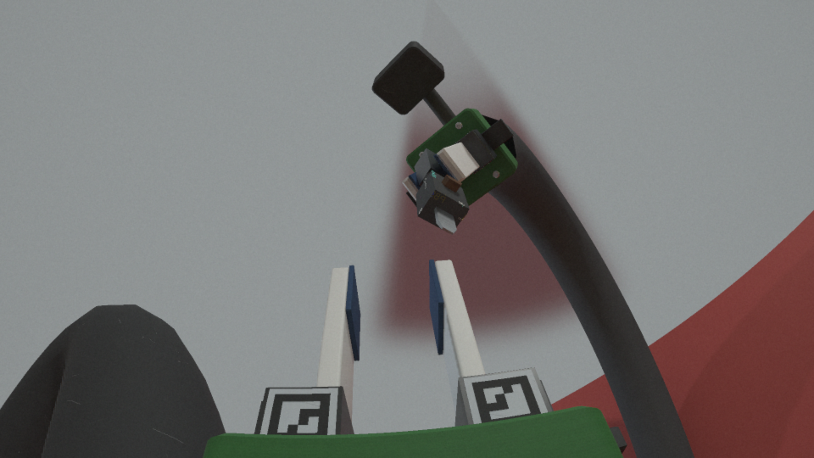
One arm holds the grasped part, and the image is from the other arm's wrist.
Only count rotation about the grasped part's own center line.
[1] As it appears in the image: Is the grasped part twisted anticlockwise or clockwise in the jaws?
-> Anticlockwise
